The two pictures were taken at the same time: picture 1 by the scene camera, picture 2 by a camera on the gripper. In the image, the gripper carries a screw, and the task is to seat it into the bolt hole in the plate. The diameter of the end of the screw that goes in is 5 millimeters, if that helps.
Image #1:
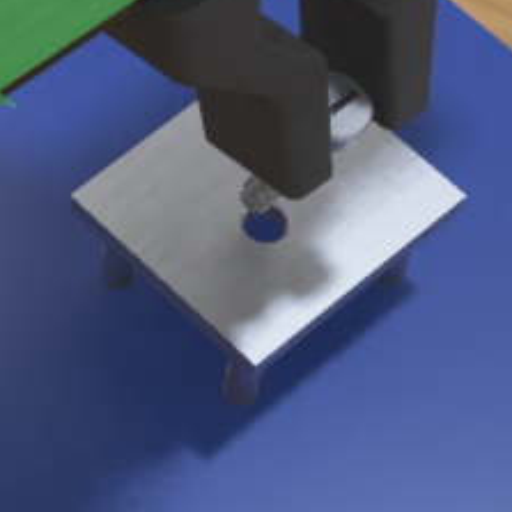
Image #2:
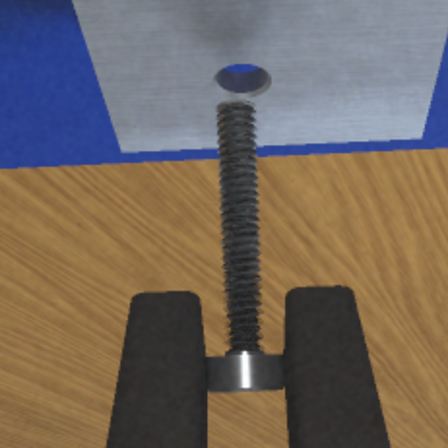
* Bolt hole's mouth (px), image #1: [265, 221]
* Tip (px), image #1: [255, 197]
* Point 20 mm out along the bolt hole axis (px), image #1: [282, 140]
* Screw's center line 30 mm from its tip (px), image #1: [327, 118]
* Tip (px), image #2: [235, 105]
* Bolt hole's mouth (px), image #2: [242, 81]
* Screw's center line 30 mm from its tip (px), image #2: [244, 353]
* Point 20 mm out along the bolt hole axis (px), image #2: [247, 225]
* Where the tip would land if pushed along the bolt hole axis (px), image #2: [234, 72]
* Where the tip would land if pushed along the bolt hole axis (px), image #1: [251, 215]
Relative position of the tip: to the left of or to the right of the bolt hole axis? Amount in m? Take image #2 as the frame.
Left, 0.001 m
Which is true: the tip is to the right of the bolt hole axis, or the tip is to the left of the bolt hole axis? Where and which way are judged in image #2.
Left
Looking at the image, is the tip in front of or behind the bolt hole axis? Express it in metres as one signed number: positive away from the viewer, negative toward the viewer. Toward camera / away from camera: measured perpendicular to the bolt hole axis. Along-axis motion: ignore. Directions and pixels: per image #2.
-0.002
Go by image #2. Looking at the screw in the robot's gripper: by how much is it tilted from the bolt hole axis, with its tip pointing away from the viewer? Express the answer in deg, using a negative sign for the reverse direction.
-17
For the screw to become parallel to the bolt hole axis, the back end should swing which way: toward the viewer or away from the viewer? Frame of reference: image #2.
Toward
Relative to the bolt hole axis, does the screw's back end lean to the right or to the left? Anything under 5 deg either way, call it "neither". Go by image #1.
Right
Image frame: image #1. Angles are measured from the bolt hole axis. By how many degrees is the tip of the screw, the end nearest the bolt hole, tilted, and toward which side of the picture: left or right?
14° to the left
